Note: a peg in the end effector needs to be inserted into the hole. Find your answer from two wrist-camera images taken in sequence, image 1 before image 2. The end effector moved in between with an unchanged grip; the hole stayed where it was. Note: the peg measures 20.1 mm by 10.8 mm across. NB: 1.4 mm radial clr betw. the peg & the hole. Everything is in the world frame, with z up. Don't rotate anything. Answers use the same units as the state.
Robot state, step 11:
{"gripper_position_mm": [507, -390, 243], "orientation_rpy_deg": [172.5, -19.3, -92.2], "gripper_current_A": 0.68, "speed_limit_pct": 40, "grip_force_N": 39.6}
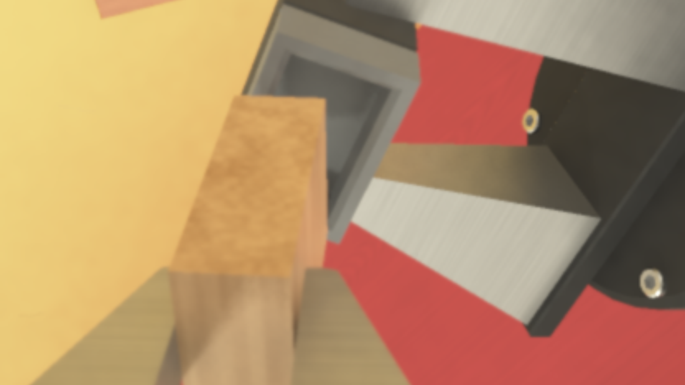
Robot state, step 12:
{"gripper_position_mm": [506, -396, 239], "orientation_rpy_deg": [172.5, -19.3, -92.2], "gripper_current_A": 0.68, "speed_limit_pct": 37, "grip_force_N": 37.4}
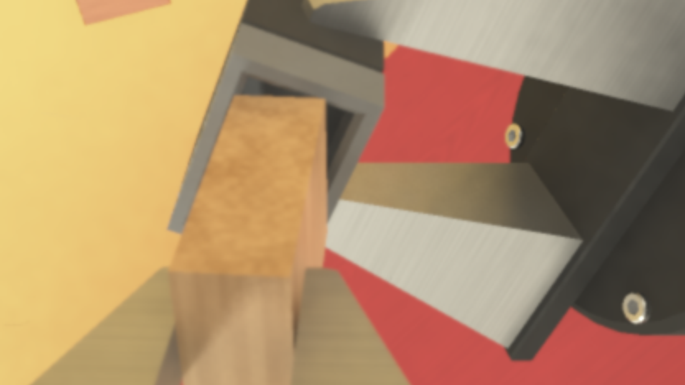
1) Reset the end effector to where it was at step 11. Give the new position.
[507, -390, 243]
